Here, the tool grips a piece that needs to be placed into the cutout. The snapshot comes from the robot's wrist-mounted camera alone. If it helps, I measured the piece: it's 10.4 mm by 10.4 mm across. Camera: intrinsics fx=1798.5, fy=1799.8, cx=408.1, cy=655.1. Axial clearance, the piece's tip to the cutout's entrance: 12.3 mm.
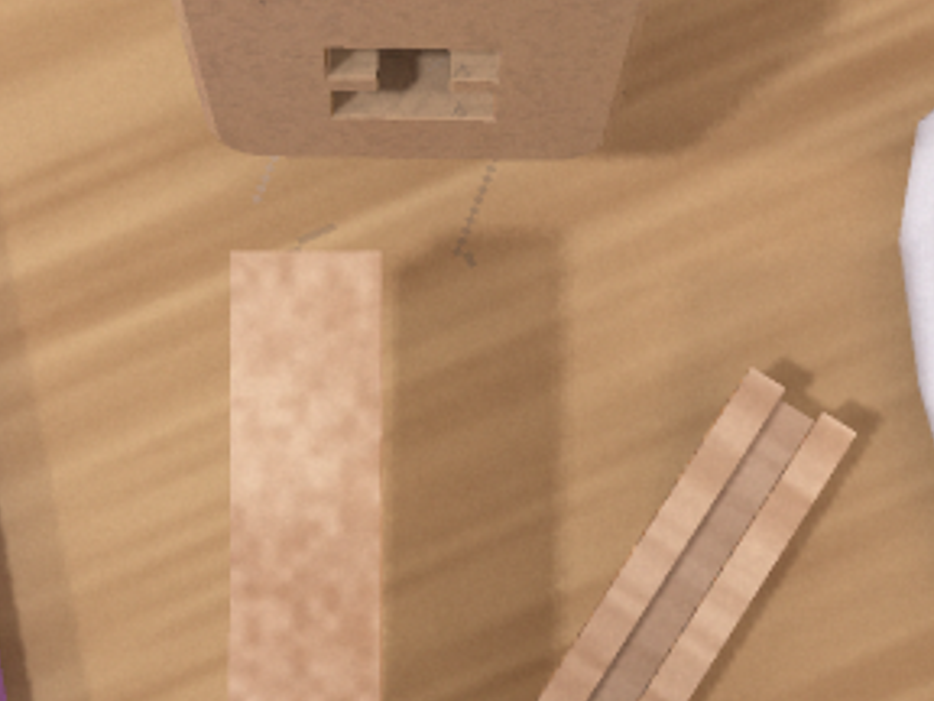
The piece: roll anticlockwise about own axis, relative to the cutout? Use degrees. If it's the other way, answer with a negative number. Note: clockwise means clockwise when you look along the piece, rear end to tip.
0.0
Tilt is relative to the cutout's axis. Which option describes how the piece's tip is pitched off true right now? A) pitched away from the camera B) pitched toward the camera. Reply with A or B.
B
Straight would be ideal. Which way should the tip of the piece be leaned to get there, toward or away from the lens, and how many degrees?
Away from the lens, 3.2°
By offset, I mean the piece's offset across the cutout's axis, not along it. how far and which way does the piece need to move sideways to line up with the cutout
7.2 mm right
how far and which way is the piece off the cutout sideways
7.2 mm left
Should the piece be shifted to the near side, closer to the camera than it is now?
Yes
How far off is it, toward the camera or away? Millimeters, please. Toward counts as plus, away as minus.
-4.0 mm
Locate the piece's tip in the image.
(309, 269)
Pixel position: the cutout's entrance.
(413, 86)
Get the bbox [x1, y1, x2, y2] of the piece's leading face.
[232, 250, 382, 287]
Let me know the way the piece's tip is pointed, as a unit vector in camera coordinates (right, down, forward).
[0.00, -1.00, 0.04]
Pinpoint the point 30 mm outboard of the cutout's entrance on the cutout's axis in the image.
(406, 501)
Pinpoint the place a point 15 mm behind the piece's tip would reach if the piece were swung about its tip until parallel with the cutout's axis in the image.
(305, 473)
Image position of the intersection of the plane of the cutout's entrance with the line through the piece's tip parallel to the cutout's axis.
(313, 105)
